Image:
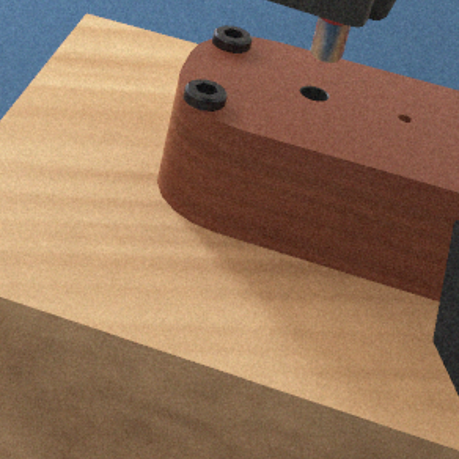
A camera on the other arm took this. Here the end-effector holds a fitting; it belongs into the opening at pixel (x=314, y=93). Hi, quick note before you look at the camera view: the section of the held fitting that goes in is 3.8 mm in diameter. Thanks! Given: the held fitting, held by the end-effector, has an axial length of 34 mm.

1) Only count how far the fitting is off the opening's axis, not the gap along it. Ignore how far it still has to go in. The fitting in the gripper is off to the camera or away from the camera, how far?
To the camera, 37 mm.
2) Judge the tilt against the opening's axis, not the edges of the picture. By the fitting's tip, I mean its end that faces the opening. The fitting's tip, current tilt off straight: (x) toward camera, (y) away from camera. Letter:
y
